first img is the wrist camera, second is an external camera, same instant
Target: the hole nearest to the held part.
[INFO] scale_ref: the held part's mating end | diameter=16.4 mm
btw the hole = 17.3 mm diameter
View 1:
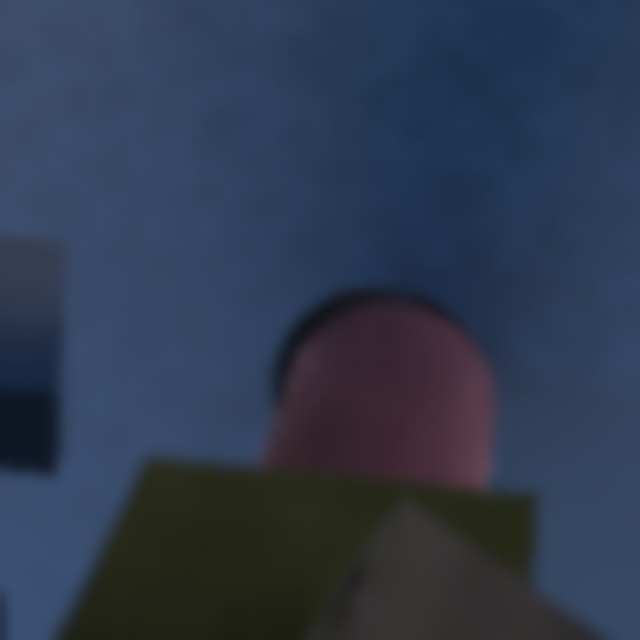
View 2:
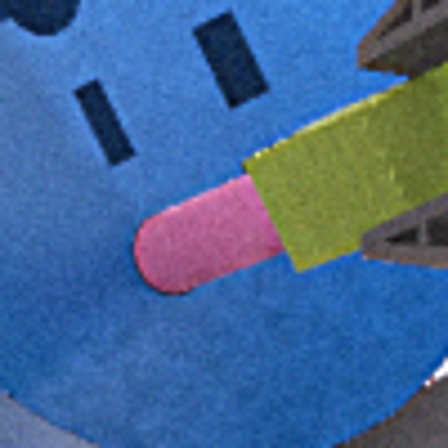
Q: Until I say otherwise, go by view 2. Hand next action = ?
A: Shift the held part 1 mm away from the camera. Then push it straight in.
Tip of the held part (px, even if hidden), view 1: (392, 401)
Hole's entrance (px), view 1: (379, 392)
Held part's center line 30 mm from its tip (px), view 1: (362, 524)
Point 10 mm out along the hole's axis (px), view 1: (370, 428)
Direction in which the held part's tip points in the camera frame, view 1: [-0.02, -0.36, 0.93]
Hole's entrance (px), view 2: (169, 254)
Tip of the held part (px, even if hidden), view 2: (168, 253)
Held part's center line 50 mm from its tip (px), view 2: (301, 198)
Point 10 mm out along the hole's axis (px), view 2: (195, 244)
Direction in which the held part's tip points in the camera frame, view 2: [-0.55, 0.27, 0.79]
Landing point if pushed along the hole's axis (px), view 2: (165, 255)
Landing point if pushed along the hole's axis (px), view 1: (393, 397)
